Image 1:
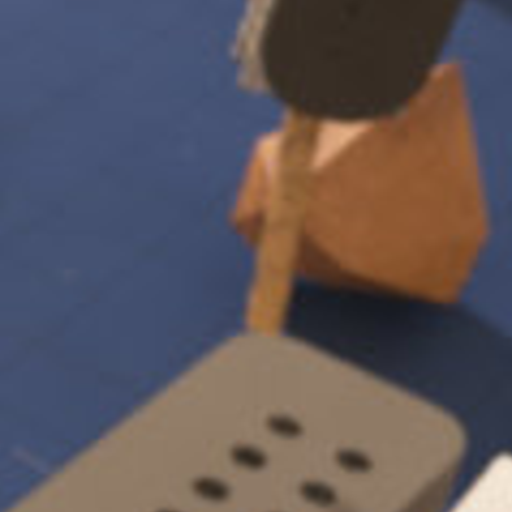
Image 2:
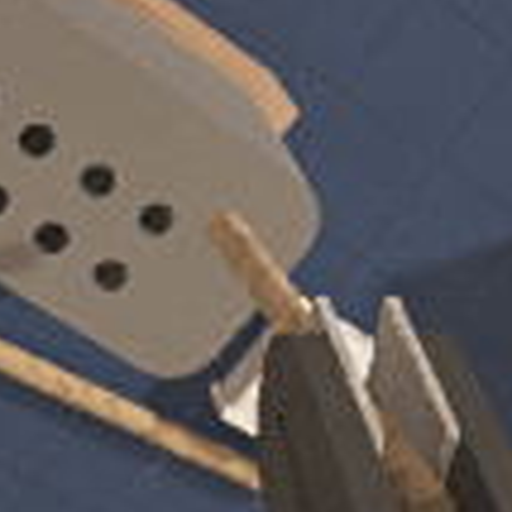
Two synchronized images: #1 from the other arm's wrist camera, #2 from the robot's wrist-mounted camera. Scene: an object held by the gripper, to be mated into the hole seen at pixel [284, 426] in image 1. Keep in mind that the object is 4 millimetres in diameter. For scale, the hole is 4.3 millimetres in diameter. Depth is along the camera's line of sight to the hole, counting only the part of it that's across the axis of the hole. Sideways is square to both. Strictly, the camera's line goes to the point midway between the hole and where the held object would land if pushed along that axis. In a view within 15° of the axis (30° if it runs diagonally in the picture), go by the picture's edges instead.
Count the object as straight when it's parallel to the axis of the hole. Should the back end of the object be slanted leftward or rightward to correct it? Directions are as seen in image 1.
It should be slanted rightward.
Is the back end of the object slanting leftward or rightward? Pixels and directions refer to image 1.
It slants leftward.
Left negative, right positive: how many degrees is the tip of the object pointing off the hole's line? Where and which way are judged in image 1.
3°
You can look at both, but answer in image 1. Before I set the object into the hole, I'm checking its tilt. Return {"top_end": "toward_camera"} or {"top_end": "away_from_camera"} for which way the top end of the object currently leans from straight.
{"top_end": "away_from_camera"}
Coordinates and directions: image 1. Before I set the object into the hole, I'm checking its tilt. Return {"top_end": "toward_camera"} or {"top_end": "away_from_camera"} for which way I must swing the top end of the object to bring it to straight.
{"top_end": "toward_camera"}
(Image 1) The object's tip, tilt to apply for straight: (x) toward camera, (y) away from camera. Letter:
y
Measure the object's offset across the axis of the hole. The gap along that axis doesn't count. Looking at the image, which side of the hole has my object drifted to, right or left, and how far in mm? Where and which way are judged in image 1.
Left, 5.2 mm
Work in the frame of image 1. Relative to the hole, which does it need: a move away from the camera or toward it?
toward
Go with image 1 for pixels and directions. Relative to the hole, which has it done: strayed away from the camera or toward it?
away
